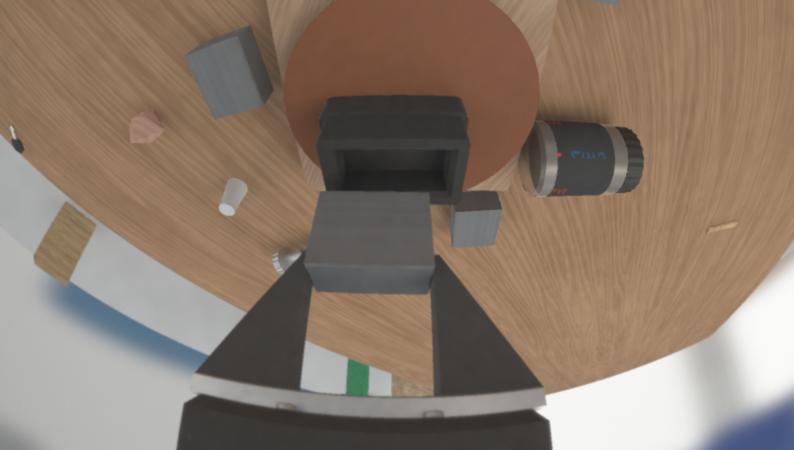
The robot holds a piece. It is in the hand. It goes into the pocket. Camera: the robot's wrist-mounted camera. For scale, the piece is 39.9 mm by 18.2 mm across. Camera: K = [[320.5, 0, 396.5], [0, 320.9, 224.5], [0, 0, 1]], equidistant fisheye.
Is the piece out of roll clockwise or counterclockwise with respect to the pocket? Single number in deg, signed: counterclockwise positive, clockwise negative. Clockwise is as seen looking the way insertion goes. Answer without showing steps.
-1

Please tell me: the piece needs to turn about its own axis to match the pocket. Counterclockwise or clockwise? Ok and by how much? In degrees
Counterclockwise, 1°

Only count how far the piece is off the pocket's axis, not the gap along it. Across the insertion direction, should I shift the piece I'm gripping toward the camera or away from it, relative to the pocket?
I should shift it toward the camera.

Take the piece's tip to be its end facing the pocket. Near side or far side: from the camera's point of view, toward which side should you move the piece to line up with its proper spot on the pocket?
Near side

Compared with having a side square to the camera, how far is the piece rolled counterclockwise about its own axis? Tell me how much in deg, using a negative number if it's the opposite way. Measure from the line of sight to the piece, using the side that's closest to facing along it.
+5
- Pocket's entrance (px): (393, 174)
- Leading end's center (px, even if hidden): (374, 207)
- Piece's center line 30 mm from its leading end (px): (370, 275)
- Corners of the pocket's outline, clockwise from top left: (334, 153), (452, 153), (446, 194), (341, 194)
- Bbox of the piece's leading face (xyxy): [322, 191, 426, 222]
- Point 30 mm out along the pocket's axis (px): (392, 237)
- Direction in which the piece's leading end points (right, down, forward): [0.01, -0.77, 0.64]
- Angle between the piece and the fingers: 0°
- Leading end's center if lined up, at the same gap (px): (393, 189)
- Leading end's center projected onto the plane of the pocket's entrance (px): (375, 191)
